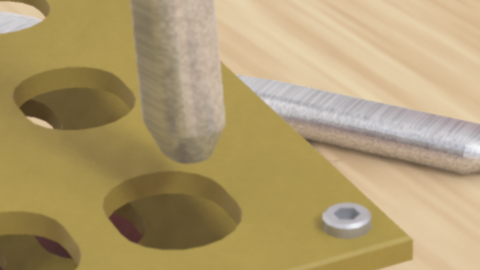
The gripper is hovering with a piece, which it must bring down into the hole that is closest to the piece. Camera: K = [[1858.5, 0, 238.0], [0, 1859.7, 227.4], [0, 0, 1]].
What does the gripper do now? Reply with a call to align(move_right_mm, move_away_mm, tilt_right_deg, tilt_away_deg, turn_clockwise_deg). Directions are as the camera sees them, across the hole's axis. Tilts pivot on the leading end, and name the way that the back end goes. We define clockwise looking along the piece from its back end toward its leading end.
align(-2.2, -3.4, 2, -8, 5)

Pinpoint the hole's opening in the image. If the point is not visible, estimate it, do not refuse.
(171, 209)

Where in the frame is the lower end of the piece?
(187, 153)

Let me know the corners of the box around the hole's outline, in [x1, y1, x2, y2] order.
[103, 171, 241, 249]

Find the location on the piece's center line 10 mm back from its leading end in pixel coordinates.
(179, 72)

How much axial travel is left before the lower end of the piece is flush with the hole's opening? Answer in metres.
0.0054 m

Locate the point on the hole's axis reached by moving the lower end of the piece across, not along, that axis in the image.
(169, 168)

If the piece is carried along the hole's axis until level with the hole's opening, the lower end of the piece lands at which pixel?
(189, 193)
